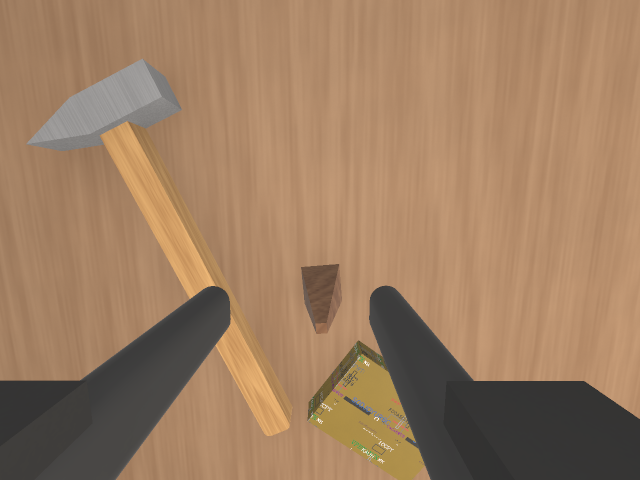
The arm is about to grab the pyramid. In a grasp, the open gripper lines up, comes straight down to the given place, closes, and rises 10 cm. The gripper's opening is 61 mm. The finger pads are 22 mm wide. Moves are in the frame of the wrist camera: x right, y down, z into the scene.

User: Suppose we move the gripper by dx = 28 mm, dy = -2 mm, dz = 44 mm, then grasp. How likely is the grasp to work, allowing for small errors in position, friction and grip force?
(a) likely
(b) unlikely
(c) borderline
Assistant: c
